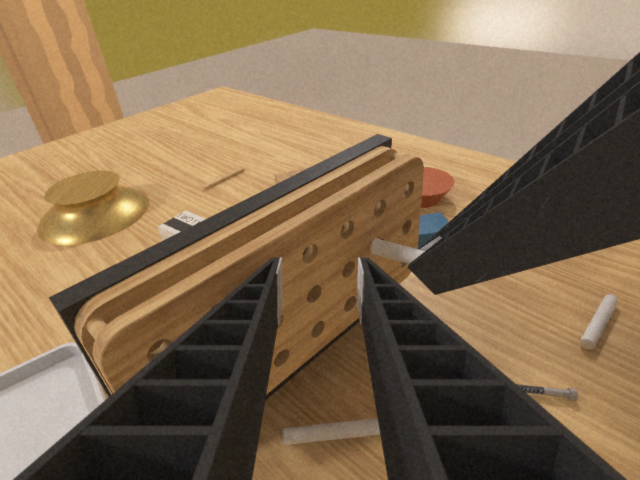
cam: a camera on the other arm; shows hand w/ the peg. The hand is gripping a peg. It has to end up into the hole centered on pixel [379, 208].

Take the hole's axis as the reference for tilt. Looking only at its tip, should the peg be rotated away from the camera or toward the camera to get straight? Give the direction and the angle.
Away from the camera, 20°
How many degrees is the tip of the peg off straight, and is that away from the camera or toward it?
20°, toward the camera
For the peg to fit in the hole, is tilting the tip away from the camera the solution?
Yes
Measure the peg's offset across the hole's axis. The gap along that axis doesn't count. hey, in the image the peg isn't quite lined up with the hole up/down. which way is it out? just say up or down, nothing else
down
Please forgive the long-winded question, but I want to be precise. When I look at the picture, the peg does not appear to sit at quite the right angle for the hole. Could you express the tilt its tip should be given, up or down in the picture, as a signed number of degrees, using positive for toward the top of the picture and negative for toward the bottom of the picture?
+10°
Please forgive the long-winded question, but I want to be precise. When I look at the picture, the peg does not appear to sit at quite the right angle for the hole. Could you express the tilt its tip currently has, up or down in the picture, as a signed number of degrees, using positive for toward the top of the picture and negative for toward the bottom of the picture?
-10°
